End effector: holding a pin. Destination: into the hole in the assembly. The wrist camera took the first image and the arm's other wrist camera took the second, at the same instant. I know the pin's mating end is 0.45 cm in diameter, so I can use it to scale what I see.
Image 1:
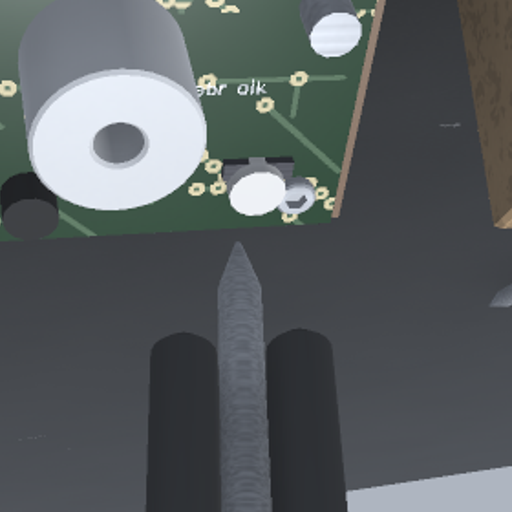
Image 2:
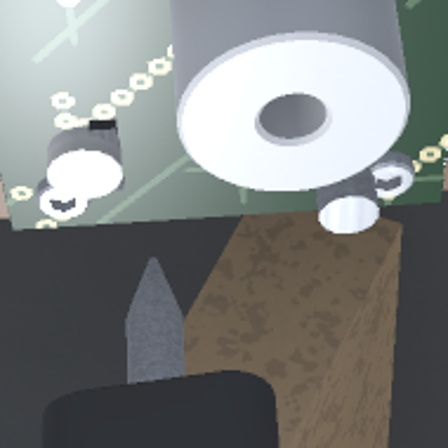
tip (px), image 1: (238, 243)
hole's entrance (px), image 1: (119, 146)
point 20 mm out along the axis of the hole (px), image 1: (147, 293)
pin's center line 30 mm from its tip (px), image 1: (245, 477)
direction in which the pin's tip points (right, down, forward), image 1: [-0.02, -0.77, 0.64]
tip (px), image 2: (153, 260)
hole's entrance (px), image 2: (293, 120)
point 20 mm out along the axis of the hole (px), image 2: (316, 340)
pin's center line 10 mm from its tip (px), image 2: (155, 350)
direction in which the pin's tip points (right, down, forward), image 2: [-0.02, -0.77, 0.64]
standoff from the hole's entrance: 2.9 mm
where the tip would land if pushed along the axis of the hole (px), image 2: (152, 232)
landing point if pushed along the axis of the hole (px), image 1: (233, 225)

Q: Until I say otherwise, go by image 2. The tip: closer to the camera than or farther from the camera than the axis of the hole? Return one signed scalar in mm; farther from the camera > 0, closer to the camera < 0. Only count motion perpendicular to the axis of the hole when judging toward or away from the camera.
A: +12.3

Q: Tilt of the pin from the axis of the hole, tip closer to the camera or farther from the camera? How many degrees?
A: farther, 9.3 deg
